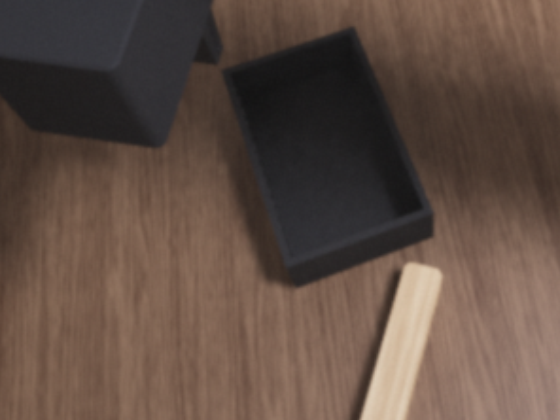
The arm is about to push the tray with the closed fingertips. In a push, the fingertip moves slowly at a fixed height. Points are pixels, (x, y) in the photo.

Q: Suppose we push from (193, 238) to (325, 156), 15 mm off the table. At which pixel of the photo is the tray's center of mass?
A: (327, 156)

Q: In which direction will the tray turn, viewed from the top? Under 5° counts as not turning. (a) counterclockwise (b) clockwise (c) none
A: c
